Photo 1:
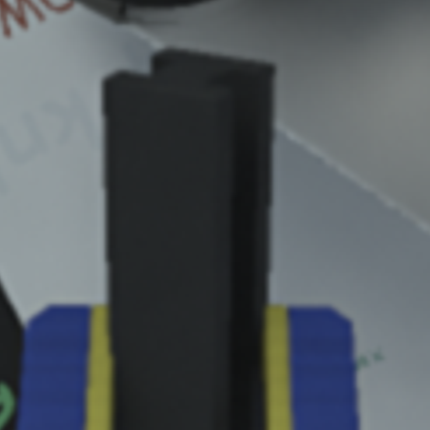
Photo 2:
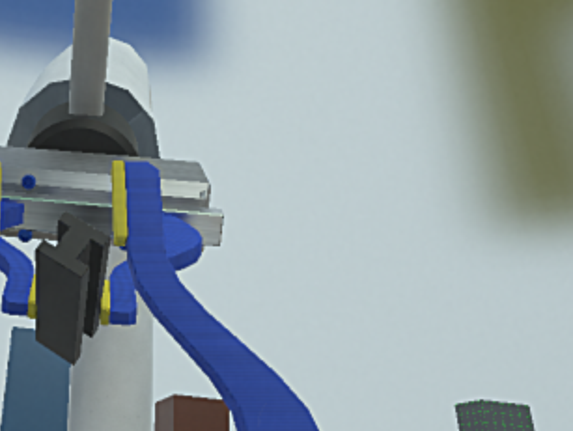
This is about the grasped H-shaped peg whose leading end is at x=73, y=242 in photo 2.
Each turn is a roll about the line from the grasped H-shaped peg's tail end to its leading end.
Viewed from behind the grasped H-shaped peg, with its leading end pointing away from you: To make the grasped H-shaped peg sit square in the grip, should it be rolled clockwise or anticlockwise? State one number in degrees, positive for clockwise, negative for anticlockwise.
28.7
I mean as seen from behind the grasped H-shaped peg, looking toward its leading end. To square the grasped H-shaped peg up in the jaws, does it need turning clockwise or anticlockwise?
Clockwise
